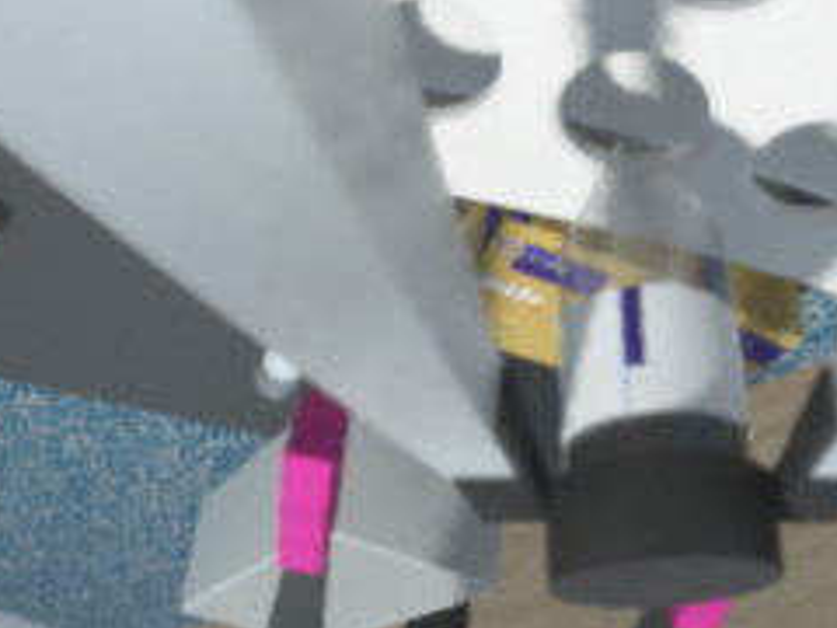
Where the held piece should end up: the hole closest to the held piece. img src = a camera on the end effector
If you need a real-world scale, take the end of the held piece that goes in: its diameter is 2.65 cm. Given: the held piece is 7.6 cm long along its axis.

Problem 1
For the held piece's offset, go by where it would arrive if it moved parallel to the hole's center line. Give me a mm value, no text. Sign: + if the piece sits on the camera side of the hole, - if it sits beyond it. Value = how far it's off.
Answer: -2
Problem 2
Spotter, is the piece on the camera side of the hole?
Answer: No
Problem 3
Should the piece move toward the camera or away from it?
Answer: toward
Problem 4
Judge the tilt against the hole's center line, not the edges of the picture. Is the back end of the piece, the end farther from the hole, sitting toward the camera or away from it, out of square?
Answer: Away from it
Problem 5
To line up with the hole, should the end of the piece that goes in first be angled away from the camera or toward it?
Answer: away
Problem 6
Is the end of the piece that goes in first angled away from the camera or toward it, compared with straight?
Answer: toward
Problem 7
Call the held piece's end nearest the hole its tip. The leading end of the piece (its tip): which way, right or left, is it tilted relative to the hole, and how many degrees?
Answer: Left, 4°
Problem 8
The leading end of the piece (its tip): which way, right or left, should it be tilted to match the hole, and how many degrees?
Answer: Right, 4°
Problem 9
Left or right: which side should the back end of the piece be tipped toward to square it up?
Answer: Left
